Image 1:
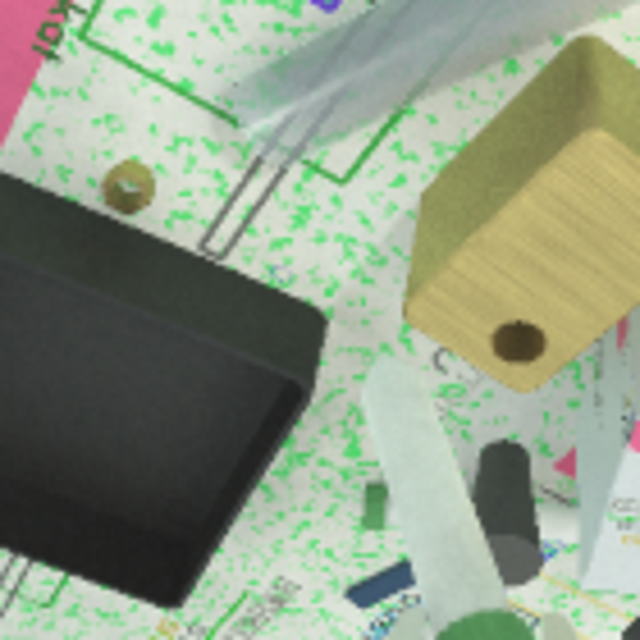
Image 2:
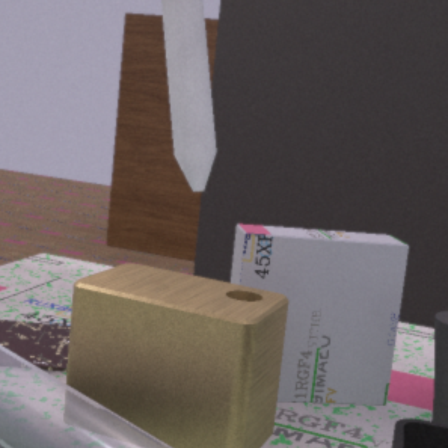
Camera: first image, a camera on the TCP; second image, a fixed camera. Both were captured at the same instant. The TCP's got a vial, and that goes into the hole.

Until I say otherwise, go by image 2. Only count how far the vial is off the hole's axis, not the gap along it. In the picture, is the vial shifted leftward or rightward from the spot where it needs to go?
It's shifted leftward.

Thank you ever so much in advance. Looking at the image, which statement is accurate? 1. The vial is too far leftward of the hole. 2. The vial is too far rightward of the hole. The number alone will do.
1

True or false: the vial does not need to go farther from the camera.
False

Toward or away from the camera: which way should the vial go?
Away from the camera

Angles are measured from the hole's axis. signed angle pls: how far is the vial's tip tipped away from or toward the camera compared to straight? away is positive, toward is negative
-14.1°

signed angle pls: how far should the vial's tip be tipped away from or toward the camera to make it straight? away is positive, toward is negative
+14.1°
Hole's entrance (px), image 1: (518, 342)
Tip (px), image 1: (383, 360)
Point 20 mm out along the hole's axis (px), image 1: (517, 399)
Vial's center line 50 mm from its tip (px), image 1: (439, 525)
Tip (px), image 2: (198, 191)
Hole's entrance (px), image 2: (244, 295)
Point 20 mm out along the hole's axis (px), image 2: (250, 239)
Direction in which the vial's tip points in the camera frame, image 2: [0.09, 0.99, -0.11]
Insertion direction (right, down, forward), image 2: [-0.10, 0.99, 0.14]
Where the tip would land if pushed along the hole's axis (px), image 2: (186, 319)
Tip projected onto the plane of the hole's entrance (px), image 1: (402, 245)

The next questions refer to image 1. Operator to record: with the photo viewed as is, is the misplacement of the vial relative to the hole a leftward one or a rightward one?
Leftward

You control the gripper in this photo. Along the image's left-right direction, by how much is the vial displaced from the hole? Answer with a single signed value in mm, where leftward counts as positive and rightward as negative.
+28.6 mm
